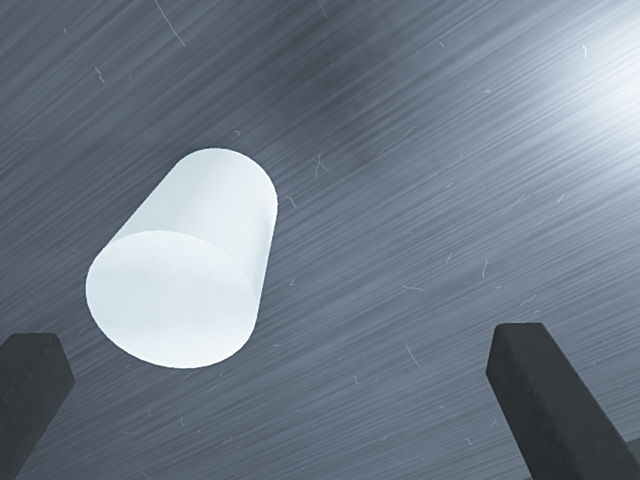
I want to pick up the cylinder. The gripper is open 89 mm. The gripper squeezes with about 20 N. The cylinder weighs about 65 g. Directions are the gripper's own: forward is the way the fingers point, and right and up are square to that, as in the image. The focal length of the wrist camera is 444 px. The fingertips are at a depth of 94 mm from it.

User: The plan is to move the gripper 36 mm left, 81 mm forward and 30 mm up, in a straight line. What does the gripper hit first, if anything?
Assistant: The table

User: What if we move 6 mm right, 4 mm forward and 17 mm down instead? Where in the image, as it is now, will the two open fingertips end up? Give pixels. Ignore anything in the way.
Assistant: [122, 398] and [496, 391]

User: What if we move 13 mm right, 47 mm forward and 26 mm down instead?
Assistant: [200, 314] and [466, 308]
